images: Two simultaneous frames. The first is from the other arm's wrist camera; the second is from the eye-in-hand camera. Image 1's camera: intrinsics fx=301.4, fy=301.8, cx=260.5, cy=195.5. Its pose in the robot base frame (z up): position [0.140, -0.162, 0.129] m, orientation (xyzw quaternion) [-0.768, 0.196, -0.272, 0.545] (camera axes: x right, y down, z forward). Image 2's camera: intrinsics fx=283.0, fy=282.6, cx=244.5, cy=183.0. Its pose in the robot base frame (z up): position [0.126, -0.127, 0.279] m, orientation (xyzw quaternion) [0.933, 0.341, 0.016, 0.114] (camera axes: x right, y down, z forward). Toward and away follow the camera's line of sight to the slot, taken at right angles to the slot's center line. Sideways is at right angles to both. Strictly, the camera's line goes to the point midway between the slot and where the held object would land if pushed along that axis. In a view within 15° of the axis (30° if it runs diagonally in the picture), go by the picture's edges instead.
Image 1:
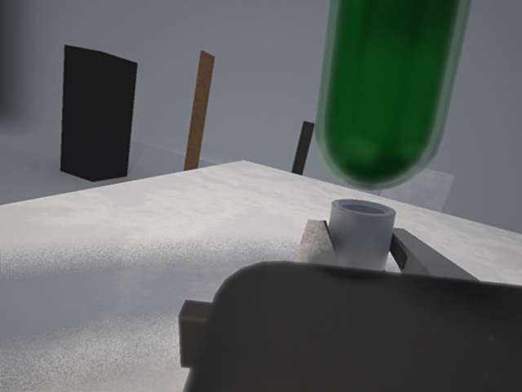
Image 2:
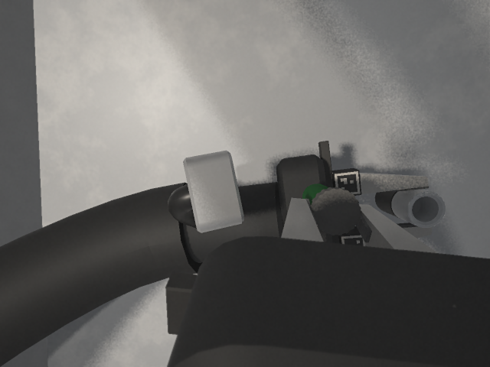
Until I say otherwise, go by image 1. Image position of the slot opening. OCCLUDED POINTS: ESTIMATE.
[363, 206]

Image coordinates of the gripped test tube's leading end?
[365, 187]

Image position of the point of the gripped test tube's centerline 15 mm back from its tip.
[385, 70]

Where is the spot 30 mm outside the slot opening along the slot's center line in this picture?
[376, 125]

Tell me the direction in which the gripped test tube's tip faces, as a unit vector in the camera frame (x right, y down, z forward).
[-0.08, 0.97, 0.24]

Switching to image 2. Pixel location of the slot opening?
[426, 209]

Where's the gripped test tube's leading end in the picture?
[313, 195]

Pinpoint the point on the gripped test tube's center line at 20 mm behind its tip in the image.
[321, 201]

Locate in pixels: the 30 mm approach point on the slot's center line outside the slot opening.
[460, 220]

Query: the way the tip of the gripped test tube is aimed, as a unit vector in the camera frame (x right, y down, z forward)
[0.05, -0.10, 0.99]

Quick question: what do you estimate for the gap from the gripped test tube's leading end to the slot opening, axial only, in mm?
20.3

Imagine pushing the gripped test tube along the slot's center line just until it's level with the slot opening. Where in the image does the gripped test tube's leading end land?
[307, 191]

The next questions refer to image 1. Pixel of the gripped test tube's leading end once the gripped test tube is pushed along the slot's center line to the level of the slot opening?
[344, 317]

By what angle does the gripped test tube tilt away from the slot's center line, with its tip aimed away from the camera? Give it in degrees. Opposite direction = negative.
0

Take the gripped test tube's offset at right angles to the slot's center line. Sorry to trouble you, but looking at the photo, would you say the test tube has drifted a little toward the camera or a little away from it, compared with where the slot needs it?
toward

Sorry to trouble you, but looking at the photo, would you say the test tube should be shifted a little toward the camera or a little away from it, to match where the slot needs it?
away

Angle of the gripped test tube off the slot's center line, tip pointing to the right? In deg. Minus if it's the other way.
0

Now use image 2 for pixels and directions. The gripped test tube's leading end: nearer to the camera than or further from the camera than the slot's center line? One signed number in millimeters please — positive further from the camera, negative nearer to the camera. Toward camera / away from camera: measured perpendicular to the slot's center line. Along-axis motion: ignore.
-73.4
